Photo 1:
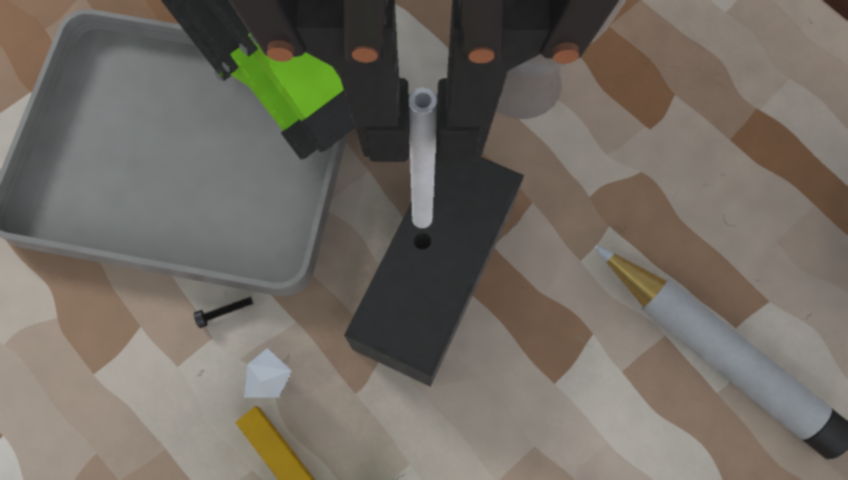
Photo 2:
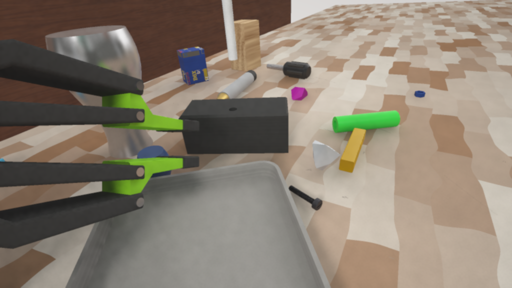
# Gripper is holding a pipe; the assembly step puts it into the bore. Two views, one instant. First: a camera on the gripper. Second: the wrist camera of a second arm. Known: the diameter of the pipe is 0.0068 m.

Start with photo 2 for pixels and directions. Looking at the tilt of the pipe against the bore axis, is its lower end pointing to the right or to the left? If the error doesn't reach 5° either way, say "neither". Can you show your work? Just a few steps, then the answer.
Lower end at [233, 59]
30 mm back along its center line: [228, 16]
If it were straight, that would be at [228, 16]
The difference has a component of 0.0 px to the right
At about 1.41 px/mm, that's 0.0 / 1.41 = 0.0 mm
Its top leans asin(0.0 / 30) = 0° that way
Answer: neither

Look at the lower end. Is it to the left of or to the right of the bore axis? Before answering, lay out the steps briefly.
Lower end at [233, 59], bore at [232, 109]
Gap along the axis ≈ 40.9 mm
Pushed straight in, it lands at [238, 108]
Its miss has a component of 5.7 px to the right
Scale that way ≈ 1.18 px/mm
Offset = 5.7 / 1.18 = 4.8 mm
Answer: right
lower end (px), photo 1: [422, 218]
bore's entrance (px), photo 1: [422, 241]
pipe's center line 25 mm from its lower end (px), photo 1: [422, 191]
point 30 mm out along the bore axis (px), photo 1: [422, 215]
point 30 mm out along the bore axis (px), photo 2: [228, 74]
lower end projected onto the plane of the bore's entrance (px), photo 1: [422, 253]
